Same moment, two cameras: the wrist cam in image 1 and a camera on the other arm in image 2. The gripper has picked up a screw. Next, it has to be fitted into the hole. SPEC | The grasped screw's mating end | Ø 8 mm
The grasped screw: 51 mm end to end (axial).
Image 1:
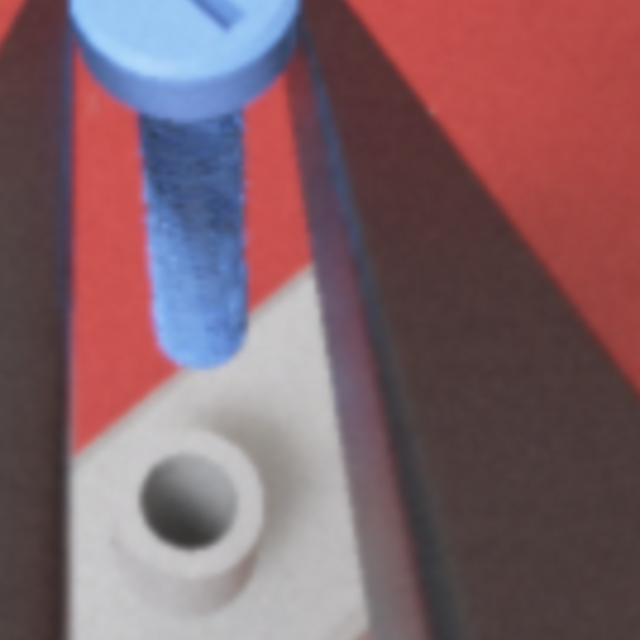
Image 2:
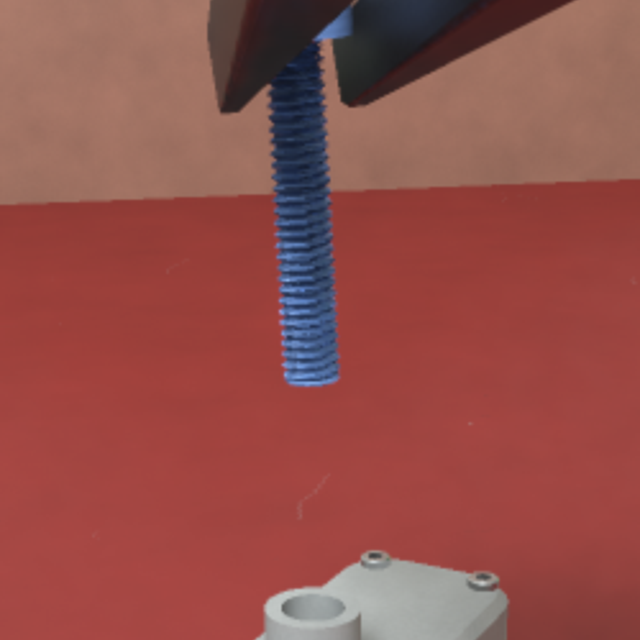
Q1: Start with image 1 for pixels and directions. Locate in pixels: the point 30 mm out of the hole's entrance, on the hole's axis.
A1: (198, 358)

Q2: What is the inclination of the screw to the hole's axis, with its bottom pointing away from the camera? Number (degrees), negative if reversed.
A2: +0.7

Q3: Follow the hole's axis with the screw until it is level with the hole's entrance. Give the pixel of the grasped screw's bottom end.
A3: (190, 497)

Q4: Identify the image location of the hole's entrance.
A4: (188, 501)

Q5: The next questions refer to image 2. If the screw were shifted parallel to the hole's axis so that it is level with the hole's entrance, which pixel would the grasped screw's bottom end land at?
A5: (313, 606)

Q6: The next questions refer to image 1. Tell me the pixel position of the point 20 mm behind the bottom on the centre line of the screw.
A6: (195, 208)

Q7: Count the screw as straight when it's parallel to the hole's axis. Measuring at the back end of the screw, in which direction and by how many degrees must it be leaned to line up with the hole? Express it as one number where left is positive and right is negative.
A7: -3.2°

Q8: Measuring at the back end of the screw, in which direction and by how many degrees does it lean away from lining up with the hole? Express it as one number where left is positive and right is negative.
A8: +3.2°

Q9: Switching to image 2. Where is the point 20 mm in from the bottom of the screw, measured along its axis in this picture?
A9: (304, 235)

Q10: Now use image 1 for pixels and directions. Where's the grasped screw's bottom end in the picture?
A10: (202, 327)

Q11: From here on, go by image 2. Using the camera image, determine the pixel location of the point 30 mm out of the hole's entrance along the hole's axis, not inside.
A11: (312, 414)

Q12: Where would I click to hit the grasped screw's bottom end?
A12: (312, 379)

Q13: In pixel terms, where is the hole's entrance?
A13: (313, 607)

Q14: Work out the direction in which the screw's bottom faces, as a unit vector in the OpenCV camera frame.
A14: [0.06, 0.91, 0.42]

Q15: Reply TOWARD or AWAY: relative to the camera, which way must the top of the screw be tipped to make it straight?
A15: AWAY

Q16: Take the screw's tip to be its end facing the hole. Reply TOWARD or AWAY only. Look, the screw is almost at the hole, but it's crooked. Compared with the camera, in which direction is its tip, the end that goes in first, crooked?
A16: AWAY

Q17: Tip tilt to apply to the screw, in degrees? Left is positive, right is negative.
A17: +2.9°

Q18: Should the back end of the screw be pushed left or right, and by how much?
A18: Right, 2.9°
